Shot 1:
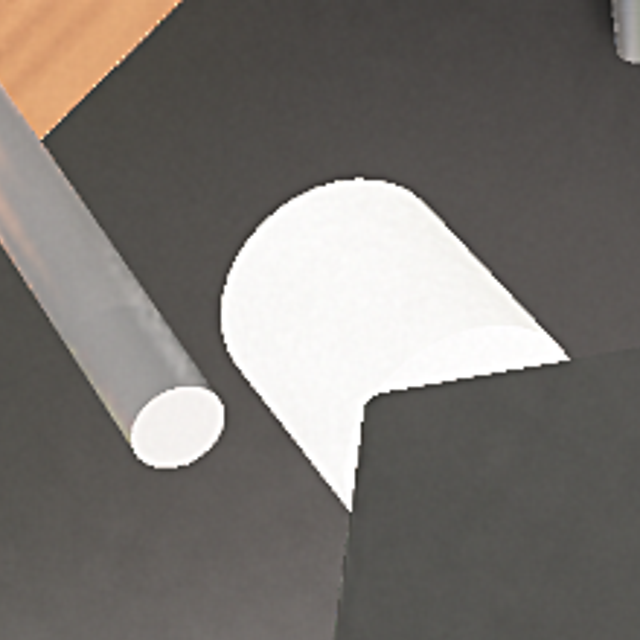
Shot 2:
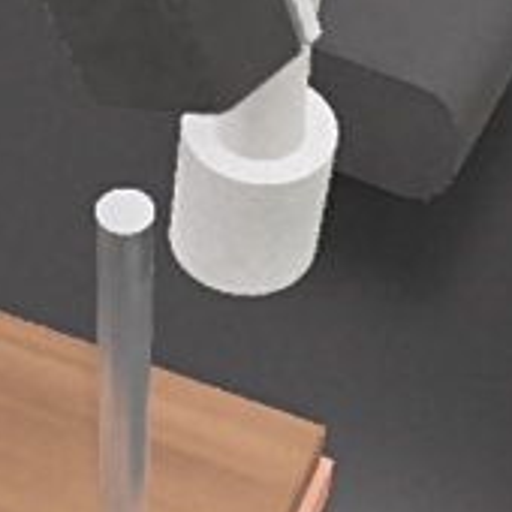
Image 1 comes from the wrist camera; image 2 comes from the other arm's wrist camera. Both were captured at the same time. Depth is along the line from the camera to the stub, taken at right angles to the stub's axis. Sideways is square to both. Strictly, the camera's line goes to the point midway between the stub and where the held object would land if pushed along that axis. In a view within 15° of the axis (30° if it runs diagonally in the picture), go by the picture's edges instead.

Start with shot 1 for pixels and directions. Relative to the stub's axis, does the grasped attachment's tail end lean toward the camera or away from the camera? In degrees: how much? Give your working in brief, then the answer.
If it were straight, the grasped attachment would be seen about 43° from end-on
It's seen about 41° from end-on
Its tail end leans 43 - 41 = 2° toward the camera, so its leading end points away from the camera
So: Toward, 2°
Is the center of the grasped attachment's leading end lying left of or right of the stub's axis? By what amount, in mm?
Right, 10.4 mm
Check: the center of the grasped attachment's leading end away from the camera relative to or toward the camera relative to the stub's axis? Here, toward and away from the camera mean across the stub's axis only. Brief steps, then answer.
Shot 1: leading end at (333, 288), stub at (178, 427)
Shot 2: leading end at (242, 240), stub at (125, 211)
Let g be the gap along the axis, d the offset away from shot 1's camera, and s the offset to the right in shot 1
s ≈ 10.4 mm
In shot 1 it looks -1.6 mm out along the axis: 0.69 g + 0.72 d - 0.04 s = -1.6
In shot 2 it looks -2.4 mm out along the axis: 0.64 g - 0.63 d - 0.44 s = -2.4
Solving: g = 0.9 mm, d = -2.5 mm
So: Toward
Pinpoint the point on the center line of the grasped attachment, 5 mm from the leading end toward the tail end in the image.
(378, 340)
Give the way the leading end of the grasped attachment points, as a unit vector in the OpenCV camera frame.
[-0.50, -0.61, 0.61]
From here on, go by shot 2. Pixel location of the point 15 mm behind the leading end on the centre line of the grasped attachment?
(261, 117)
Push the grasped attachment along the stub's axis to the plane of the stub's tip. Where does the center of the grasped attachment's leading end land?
(241, 246)
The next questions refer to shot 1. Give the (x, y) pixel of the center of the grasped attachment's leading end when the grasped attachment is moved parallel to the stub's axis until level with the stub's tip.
(326, 278)
